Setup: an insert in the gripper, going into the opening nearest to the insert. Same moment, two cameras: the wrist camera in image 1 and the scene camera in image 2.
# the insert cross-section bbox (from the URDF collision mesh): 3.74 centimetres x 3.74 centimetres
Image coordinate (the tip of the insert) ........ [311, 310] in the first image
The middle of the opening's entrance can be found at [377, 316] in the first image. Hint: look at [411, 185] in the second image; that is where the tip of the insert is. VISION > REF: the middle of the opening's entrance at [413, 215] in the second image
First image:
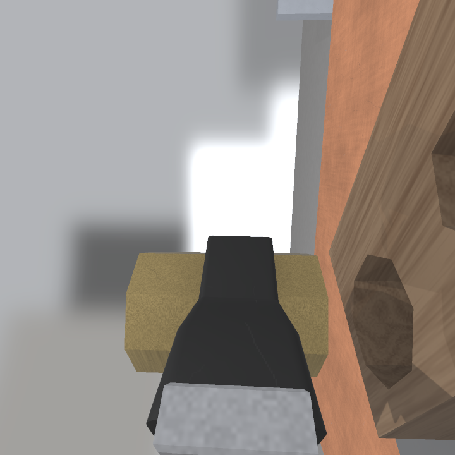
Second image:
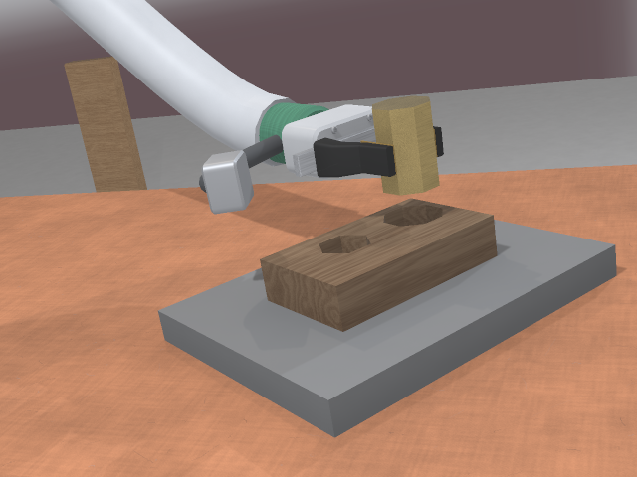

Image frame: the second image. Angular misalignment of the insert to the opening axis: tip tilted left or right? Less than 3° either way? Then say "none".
none
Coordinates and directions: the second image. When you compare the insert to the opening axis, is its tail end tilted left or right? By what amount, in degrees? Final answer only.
0.0°
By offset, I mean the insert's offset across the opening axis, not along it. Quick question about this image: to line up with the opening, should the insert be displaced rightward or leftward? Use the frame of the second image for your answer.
It should be displaced leftward.
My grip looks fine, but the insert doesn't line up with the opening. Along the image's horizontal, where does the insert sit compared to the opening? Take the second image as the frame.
To the right of it.
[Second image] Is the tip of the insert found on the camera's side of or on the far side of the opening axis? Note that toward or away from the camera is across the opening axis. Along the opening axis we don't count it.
camera's side
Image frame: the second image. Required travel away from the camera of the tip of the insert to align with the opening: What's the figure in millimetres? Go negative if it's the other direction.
1.5
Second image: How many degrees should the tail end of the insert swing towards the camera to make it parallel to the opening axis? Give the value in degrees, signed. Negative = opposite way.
0.0
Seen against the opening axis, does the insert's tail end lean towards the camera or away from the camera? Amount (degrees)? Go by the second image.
0.0°
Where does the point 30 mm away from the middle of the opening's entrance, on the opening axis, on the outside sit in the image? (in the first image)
[285, 314]
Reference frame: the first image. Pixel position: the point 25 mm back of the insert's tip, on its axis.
[236, 308]
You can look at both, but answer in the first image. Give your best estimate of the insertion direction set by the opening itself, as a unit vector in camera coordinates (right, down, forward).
[1.00, 0.01, -0.03]
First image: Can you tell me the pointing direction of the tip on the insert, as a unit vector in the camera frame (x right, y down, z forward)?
[1.00, 0.01, -0.03]
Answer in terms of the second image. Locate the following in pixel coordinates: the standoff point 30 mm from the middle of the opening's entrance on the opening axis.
[407, 172]
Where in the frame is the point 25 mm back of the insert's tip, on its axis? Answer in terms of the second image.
[406, 149]
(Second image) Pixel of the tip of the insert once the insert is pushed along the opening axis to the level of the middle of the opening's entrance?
[414, 215]
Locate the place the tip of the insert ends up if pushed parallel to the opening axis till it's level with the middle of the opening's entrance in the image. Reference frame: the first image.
[375, 311]
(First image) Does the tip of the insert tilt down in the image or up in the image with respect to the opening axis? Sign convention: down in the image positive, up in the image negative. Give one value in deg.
0.0
